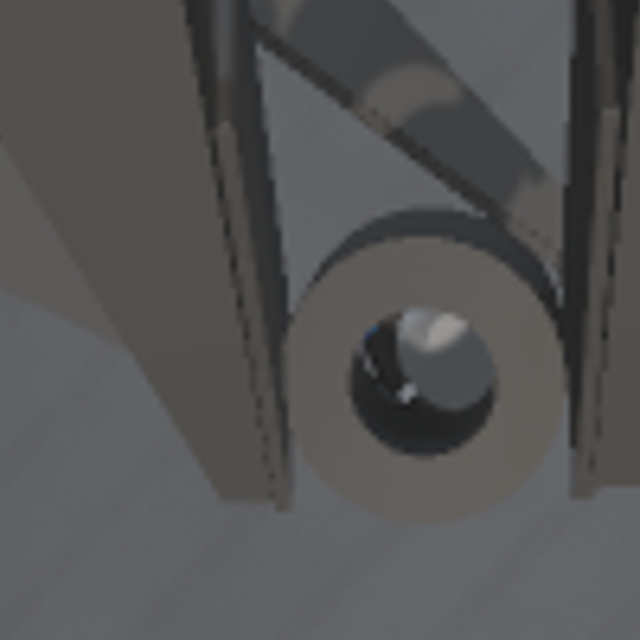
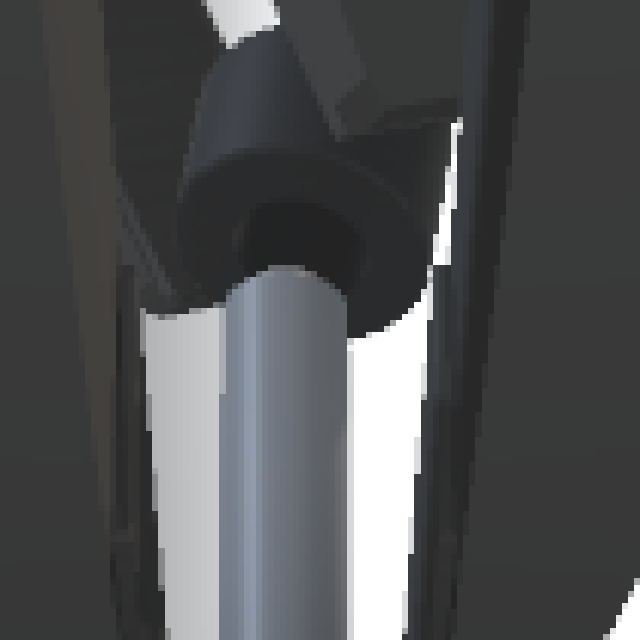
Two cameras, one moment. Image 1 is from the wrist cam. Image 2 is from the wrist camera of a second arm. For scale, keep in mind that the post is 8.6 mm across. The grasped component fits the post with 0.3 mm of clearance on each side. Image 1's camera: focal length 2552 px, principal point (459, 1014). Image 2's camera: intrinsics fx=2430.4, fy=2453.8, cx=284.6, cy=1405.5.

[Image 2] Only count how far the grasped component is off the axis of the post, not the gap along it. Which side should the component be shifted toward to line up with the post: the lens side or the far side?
the far side
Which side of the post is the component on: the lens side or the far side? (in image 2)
the lens side
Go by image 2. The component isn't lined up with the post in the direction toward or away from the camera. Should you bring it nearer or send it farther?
Farther
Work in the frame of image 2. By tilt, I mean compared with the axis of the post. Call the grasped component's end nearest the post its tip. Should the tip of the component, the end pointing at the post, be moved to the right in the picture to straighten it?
Yes
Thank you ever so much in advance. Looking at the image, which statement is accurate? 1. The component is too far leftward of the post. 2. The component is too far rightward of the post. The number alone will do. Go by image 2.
2
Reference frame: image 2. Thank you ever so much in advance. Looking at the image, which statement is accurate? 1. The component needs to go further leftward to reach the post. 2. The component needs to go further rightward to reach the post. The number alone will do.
1
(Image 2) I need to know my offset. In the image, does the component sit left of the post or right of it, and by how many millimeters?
Right of it, 1.1 mm
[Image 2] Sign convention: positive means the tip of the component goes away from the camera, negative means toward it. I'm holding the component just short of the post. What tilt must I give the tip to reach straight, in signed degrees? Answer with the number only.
3
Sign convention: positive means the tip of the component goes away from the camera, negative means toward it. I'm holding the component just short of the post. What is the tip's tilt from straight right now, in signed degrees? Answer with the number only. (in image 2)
-3
